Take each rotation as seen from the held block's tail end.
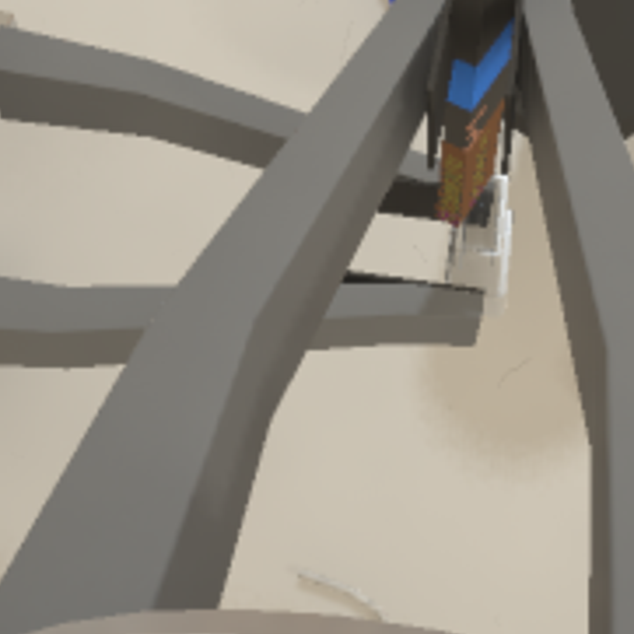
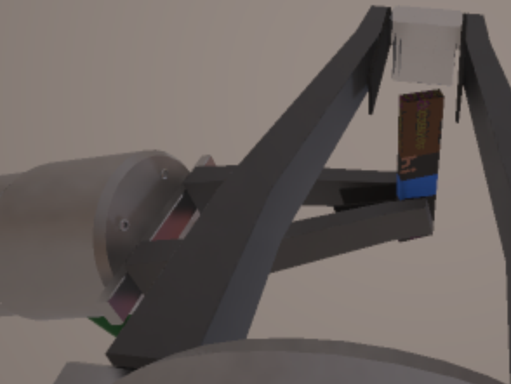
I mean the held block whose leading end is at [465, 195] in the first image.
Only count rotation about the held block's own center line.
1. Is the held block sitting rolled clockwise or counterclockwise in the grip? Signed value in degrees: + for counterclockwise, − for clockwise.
-23

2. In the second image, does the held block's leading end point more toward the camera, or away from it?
Toward
